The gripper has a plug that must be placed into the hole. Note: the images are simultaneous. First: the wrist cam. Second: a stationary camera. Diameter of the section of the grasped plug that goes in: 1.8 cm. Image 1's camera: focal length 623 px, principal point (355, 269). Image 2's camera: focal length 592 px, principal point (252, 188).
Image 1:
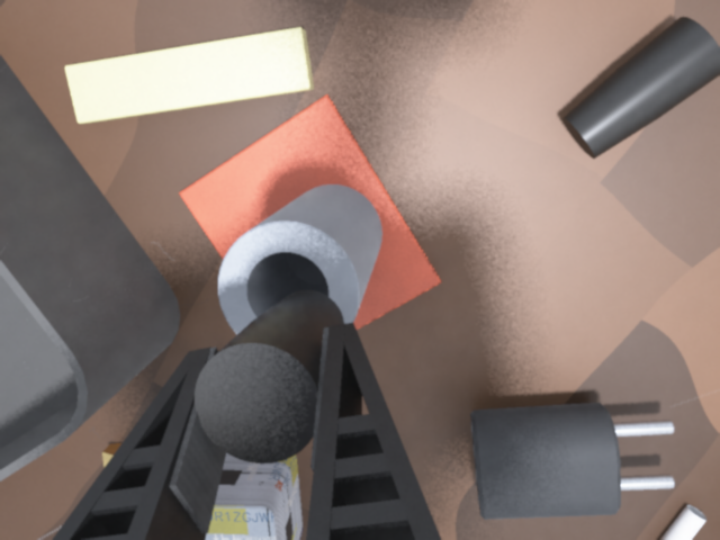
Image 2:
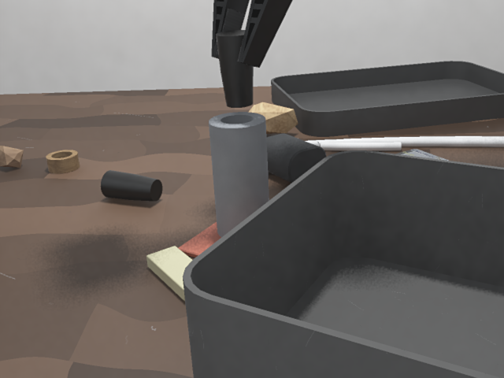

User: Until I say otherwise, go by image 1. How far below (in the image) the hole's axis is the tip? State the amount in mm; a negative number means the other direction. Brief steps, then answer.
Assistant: Tip at (308, 324), hole at (287, 292)
Gap along the axis ≈ 6.5 mm
Pushed straight in, it lands at (314, 314)
Its miss has a component of 20.9 px toward the bottom of the picture
Scale that way ≈ 4.4 px/mm
Offset = 20.9 / 4.4 = 4.7 mm
Answer: 4.7
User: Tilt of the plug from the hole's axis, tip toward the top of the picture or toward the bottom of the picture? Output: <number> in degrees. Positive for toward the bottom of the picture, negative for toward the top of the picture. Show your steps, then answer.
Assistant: Tip at (308, 324)
30 mm back along its center line: (272, 381)
If it were straight, that would be at (274, 386)
The difference has a component of 5.1 px toward the top of the picture
At about 5.74 px/mm, that's 5.1 / 5.74 = 0.9 mm
Its back end leans asin(0.9 / 30) = 2° that way, so its tip points toward the bottom of the picture
Answer: 2
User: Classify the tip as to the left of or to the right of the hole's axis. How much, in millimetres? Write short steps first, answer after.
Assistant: Tip at (308, 324), hole at (287, 292)
Gap along the axis ≈ 6.5 mm
Pushed straight in, it lands at (314, 314)
Its miss has a component of 26.5 px to the right
Scale that way ≈ 4.54 px/mm
Offset = 26.5 / 4.54 = 5.8 mm
Answer: 5.8 mm right
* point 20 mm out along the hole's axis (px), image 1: (264, 323)
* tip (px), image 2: (239, 104)
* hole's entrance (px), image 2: (237, 119)
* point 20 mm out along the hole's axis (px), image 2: (234, 83)
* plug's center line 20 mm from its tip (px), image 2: (236, 68)
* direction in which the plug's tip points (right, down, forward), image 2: [0.07, 0.91, 0.40]
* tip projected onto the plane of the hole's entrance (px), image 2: (240, 115)
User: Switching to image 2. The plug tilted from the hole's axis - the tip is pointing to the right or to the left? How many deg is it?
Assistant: 1° right
